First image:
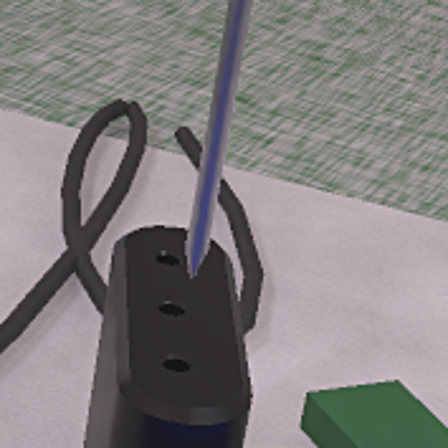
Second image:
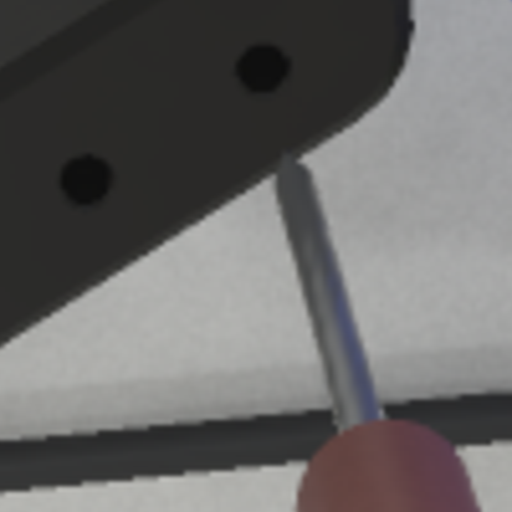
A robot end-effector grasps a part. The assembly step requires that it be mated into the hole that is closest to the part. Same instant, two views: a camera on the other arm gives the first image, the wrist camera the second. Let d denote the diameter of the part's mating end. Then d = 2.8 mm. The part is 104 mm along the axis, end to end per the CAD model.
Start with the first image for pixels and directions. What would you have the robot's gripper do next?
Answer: It's lined up and straight, so guide it straight in.
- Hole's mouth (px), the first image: [176, 363]
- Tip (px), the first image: [191, 278]
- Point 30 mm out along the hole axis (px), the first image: [213, 149]
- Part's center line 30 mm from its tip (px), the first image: [231, 54]
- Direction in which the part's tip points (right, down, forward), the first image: [-0.17, 0.88, 0.43]
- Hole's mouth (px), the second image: [263, 71]
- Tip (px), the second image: [286, 154]
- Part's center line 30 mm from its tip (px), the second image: [353, 395]
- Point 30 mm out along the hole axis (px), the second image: [324, 290]
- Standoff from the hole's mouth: 12.3 mm
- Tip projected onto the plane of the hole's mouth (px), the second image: [262, 71]
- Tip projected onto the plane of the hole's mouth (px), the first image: [176, 363]
